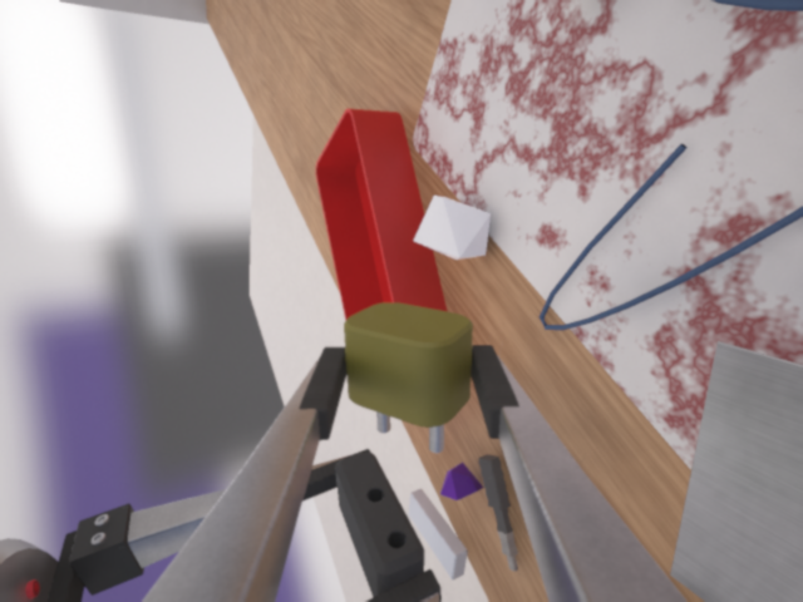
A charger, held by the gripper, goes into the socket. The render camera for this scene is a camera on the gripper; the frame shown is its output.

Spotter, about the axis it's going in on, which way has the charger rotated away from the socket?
Counterclockwise

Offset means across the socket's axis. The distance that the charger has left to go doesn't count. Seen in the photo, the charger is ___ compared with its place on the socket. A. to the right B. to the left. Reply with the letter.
A

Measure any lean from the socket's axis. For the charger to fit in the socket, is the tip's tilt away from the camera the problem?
No

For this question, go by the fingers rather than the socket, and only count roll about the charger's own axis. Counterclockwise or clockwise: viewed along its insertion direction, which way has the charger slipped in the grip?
It has slipped clockwise in the grip.

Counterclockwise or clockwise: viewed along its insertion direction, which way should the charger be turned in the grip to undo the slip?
It should be turned counterclockwise in the grip.

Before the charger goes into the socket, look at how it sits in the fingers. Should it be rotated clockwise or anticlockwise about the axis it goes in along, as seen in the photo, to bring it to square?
It should be rotated anticlockwise.

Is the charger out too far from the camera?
Yes

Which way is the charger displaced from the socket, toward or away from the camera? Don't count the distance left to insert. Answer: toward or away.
away
